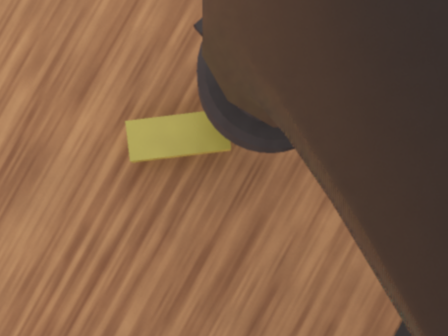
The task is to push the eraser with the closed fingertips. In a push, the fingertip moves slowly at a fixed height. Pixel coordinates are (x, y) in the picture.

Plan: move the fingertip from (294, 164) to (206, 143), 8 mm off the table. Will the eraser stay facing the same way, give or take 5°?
Yes.
